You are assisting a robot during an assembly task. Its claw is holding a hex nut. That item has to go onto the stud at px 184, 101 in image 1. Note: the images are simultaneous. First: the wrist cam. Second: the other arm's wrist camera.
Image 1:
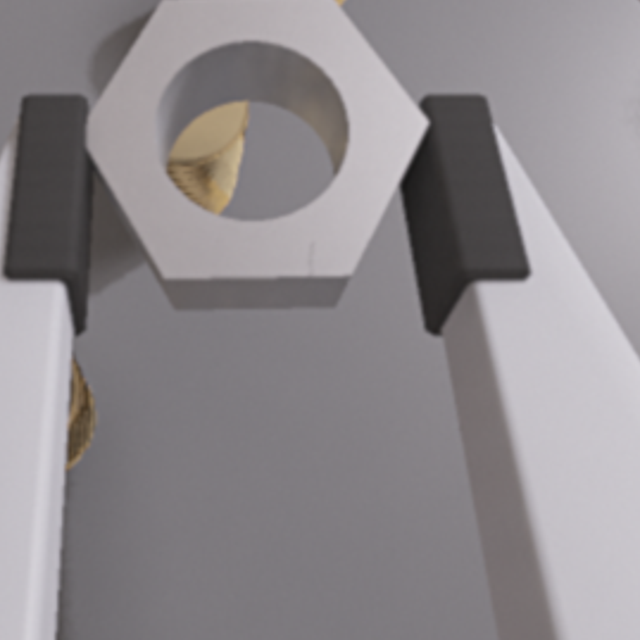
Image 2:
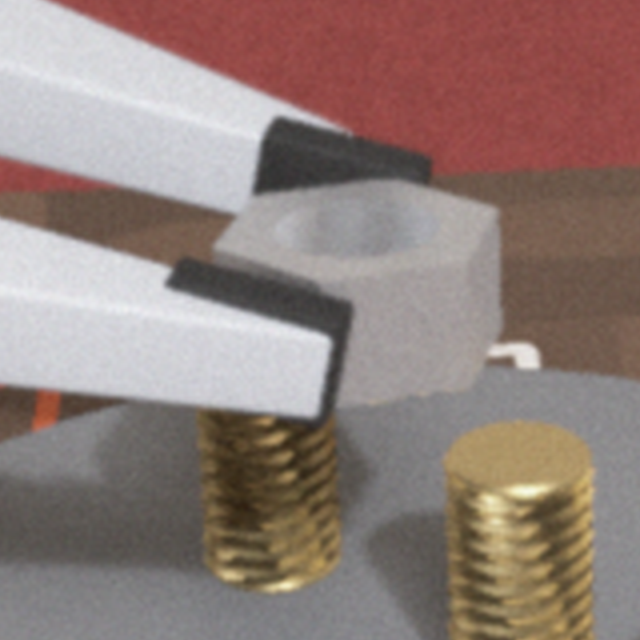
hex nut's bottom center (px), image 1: [249, 178]
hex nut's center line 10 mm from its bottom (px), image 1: [250, 142]
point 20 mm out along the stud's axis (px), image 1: [189, 17]
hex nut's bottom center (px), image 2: [363, 353]
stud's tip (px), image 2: [518, 454]
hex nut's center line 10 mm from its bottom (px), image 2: [359, 261]
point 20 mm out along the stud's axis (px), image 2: [514, 282]
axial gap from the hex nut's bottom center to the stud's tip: 13.8 mm
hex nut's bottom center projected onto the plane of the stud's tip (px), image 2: [369, 470]
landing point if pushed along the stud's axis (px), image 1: [238, 220]
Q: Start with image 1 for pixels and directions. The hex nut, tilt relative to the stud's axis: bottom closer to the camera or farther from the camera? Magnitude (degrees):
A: farther, 2 degrees
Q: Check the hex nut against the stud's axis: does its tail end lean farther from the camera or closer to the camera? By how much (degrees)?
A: closer, 2 degrees
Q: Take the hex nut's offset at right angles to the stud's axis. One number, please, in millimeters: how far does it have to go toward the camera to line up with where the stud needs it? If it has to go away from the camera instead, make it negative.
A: -13.6 mm
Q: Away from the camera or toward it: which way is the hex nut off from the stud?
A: toward
